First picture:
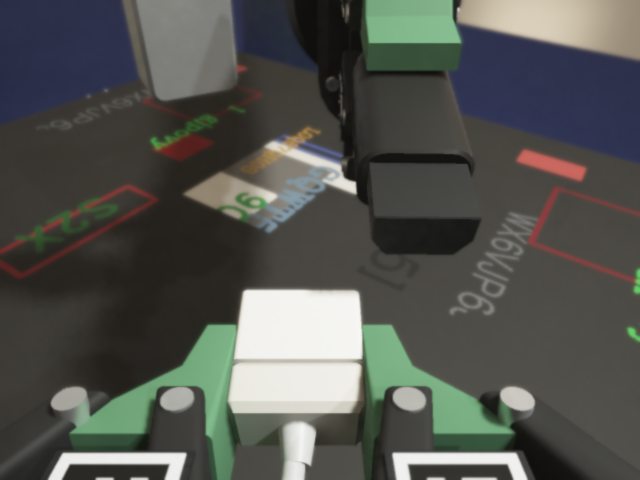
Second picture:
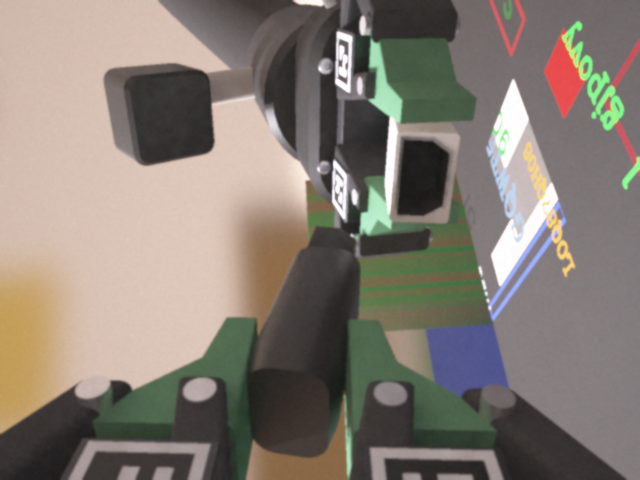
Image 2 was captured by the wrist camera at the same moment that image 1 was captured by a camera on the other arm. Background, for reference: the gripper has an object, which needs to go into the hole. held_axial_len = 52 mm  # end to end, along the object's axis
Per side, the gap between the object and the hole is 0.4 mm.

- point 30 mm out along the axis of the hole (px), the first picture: (304, 215)

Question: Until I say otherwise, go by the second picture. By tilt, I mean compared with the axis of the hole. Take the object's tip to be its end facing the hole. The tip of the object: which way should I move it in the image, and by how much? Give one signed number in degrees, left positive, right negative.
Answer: 5.9°
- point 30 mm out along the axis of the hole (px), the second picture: (441, 237)

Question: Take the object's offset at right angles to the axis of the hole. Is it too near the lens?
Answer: No

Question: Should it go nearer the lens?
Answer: Yes
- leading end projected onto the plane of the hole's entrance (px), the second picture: (336, 256)
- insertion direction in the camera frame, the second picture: [0.07, -0.46, 0.89]
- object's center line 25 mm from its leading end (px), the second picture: (318, 316)
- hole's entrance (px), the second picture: (423, 179)
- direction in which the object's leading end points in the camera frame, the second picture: [0.18, -0.45, 0.87]
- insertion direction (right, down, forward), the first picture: [0.00, 0.69, -0.72]
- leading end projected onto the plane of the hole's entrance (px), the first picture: (424, 242)
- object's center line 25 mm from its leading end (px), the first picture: (407, 145)
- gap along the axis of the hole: 1 mm
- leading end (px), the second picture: (335, 259)
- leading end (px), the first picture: (423, 237)
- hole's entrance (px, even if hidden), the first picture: (301, 314)
